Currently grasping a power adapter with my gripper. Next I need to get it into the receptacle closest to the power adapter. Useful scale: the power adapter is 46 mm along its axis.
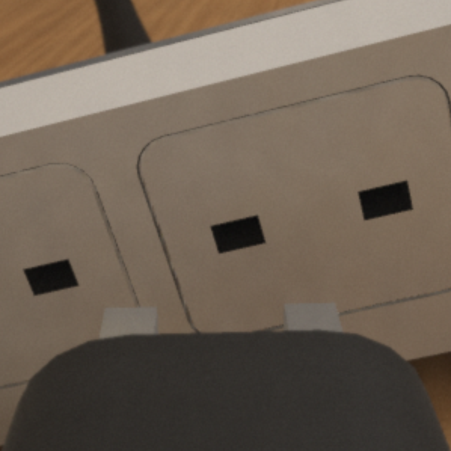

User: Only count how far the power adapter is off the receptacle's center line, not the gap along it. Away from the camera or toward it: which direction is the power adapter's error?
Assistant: Away from the camera.
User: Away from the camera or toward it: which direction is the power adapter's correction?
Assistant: Toward the camera.
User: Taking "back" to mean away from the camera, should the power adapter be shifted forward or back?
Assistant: forward
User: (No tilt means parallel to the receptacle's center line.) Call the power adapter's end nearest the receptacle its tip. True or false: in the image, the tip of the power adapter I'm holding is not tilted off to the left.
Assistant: False
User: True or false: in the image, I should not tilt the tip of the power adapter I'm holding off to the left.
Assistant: True
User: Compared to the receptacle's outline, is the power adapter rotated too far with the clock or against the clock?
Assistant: with
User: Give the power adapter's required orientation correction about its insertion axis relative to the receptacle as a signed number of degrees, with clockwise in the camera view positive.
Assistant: -15°
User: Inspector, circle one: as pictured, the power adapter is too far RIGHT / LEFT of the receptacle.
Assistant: Left
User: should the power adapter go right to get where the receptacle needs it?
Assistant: yes
